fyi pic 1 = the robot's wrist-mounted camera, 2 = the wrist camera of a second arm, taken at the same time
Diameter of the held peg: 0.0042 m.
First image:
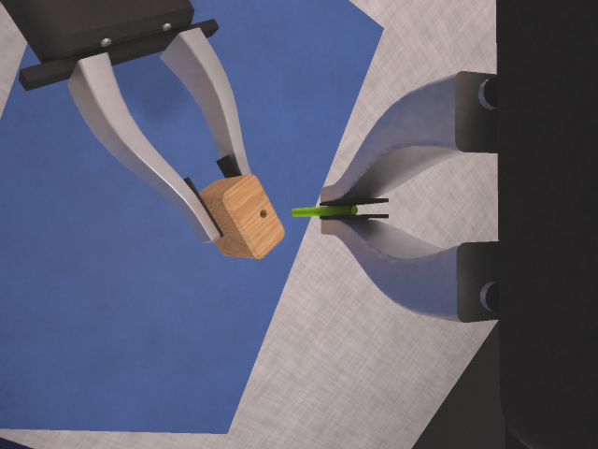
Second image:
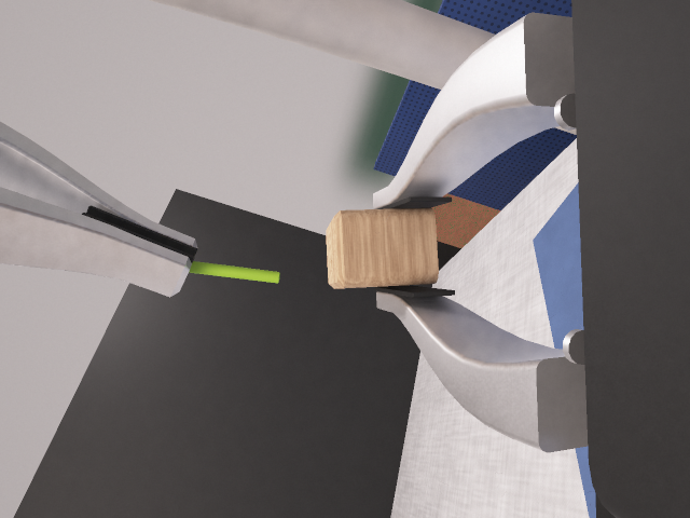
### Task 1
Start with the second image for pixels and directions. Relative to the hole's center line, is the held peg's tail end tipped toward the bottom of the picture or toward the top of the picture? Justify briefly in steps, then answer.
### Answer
Tip at [279, 277]
30 mm back along its center line: [194, 267]
If it were straight, that would be at [195, 281]
The difference has a component of 14.3 px toward the top of the picture
At about 2.8 px/mm, that's 14.3 / 2.8 = 5.1 mm
Its tail end leans asin(5.1 / 30) = 10° that way, so its tip points toward the bottom of the picture
Answer: up
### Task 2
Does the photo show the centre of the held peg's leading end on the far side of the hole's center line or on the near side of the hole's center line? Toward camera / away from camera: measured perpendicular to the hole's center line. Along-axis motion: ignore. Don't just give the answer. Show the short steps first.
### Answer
The second image: tip at [279, 277], hole at [331, 264]
The first image: tip at [294, 212], hole at [263, 213]
Let g be the gap along the axis, d the offset away from the second image's camera, and s the offset downward in the second image
s ≈ 3.8 mm
In the second image it looks 19.4 mm out along the axis: 1.0 g + 0.09 d = 19.4
In the first image it looks 0.1 mm across the axis (down is positive): 0.88 d - 0.48 s = 0.1
Solving: g = 19.2 mm, d = 2.2 mm
Answer: far side
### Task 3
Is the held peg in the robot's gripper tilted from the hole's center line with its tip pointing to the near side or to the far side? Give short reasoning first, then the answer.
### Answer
If it were straight, the held peg would be seen about 91° from end-on
It's seen about 86° from end-on
Its tail end leans 91 - 86 = 5° to the near side, so its tip points to the far side
Answer: far side
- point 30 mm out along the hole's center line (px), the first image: [302, 212]
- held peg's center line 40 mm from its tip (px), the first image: [344, 210]
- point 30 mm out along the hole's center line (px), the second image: [248, 268]
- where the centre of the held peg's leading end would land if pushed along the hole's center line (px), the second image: [331, 275]
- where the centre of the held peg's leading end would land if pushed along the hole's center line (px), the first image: [270, 213]
